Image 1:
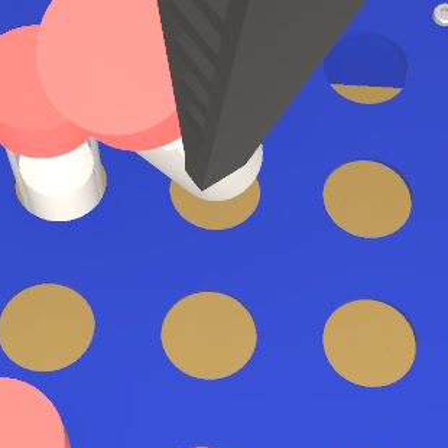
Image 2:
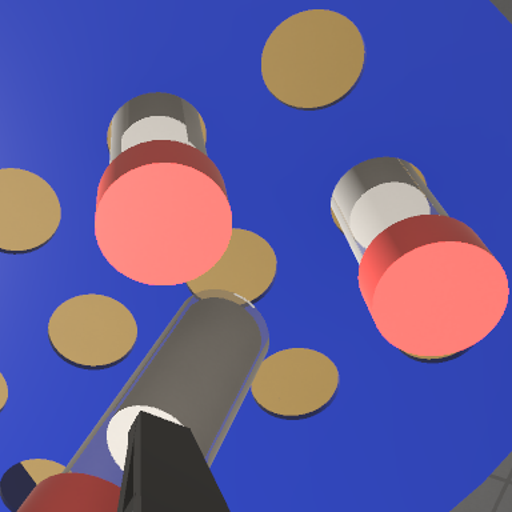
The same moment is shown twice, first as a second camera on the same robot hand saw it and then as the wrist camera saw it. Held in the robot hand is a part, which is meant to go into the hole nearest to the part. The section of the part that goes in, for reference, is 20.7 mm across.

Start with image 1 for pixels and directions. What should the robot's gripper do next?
Tilt the part's tail end 11° to the right and 20° further from the camera, pivoting on its tip. Move the part 4.1 mm further from the camera. Then guide it straight in.
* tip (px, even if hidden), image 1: (217, 155)
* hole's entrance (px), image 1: (215, 188)
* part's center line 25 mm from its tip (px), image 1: (194, 130)
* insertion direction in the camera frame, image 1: [-0.05, 0.32, 0.95]
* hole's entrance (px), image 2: (230, 270)
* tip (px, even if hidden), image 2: (223, 329)
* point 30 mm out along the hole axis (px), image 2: (245, 340)
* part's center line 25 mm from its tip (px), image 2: (185, 392)
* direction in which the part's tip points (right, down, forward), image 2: [0.41, -0.36, 0.84]
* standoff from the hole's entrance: 23.2 mm
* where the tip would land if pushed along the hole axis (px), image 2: (214, 276)
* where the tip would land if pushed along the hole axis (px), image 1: (213, 203)
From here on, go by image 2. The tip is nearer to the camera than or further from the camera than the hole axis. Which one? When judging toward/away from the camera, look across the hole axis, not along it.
further
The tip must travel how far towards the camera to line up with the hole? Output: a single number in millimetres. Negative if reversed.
0.9
